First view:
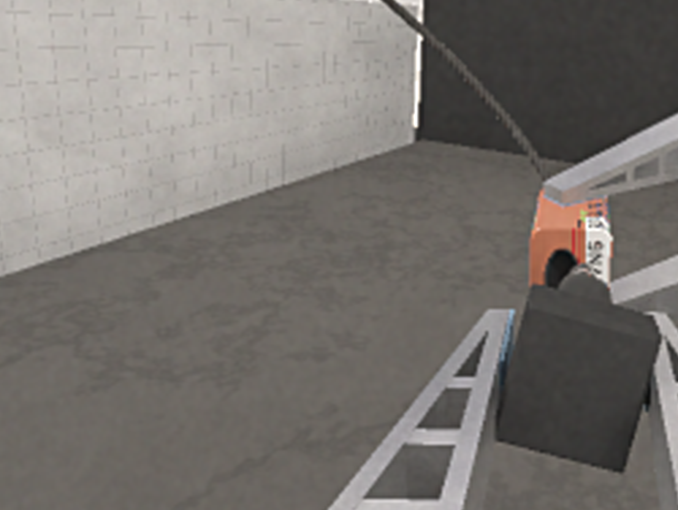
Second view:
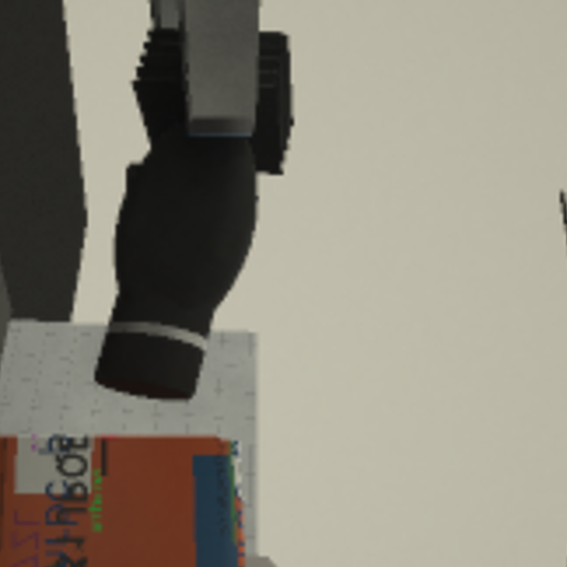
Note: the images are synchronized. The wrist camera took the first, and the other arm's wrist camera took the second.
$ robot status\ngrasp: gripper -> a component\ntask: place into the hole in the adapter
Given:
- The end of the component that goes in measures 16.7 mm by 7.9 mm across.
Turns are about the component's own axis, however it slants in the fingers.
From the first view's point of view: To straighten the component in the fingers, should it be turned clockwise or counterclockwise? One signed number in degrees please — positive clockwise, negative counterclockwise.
-13.9

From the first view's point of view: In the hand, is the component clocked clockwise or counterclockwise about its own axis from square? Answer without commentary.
clockwise

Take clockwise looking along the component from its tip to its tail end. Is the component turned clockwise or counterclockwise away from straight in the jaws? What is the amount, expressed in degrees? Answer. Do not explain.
counterclockwise, 13.9 deg

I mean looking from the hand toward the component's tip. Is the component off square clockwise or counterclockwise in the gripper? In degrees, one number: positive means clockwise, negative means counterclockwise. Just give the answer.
13.9
